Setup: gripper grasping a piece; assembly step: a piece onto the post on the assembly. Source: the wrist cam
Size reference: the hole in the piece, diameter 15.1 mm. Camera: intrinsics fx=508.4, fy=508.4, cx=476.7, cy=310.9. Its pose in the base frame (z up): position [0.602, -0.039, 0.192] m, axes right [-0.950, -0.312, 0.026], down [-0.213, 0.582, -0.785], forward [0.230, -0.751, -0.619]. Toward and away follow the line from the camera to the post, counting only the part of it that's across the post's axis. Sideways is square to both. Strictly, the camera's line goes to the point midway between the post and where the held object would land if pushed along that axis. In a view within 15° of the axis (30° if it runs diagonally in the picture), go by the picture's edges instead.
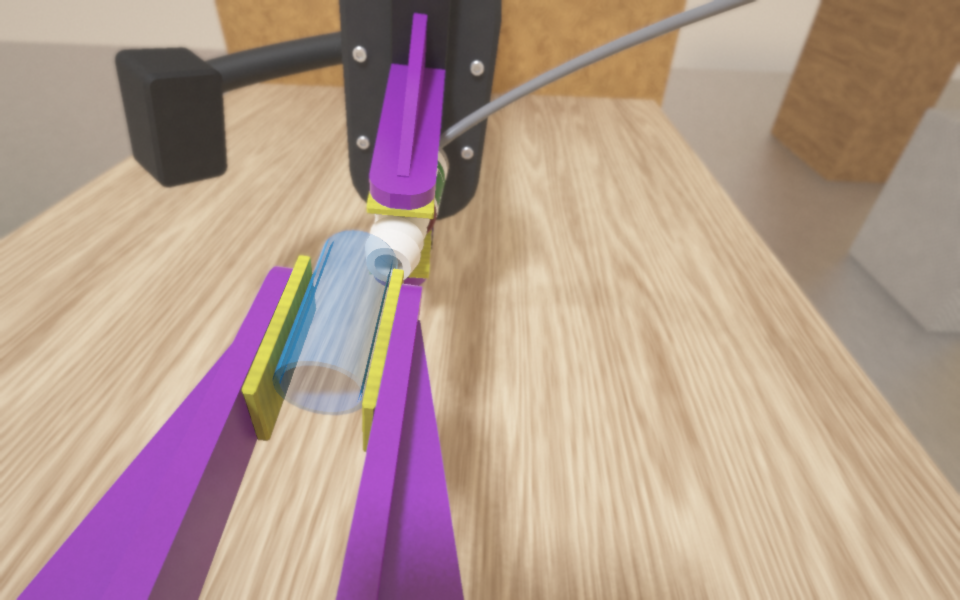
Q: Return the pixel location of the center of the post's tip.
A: [388, 265]

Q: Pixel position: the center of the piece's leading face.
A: [360, 259]

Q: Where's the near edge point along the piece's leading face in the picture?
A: [369, 232]

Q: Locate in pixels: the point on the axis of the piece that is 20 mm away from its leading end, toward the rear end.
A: [341, 322]

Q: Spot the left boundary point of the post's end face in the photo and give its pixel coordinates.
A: [366, 258]

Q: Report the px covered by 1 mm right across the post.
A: 4.0

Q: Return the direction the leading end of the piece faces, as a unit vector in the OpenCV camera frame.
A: [0.04, -0.73, 0.68]

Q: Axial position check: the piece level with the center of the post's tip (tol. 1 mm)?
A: no

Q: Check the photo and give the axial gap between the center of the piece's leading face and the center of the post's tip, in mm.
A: 7.0

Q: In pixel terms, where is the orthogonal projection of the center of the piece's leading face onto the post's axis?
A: [383, 283]

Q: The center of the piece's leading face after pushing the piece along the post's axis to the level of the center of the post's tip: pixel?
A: [367, 241]

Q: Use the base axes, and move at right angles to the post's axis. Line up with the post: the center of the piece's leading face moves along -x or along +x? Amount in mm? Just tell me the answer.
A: 4.2 mm -x

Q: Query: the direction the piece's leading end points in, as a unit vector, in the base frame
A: [0.27, -0.95, 0.15]

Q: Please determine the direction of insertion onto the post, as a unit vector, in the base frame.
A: [0.24, -0.96, 0.11]

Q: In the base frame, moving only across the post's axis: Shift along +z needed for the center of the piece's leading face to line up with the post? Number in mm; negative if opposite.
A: -7.3

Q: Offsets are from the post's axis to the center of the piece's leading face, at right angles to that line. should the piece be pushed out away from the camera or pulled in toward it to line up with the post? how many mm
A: pushed out away from the camera, 5.2 mm

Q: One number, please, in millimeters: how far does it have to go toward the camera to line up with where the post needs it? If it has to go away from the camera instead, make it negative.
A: -5.2 mm

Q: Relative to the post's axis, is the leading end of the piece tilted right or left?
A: left

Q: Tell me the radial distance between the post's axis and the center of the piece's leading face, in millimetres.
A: 8.6
